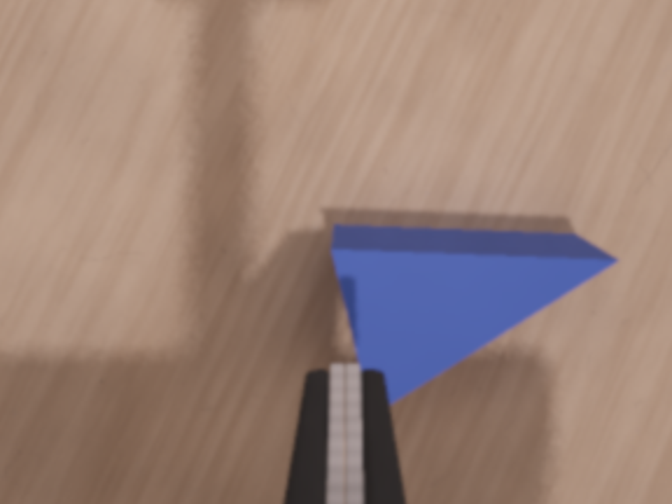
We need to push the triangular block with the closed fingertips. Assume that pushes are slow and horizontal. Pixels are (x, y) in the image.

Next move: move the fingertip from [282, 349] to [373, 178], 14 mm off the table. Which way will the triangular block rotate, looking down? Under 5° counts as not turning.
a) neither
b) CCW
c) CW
c
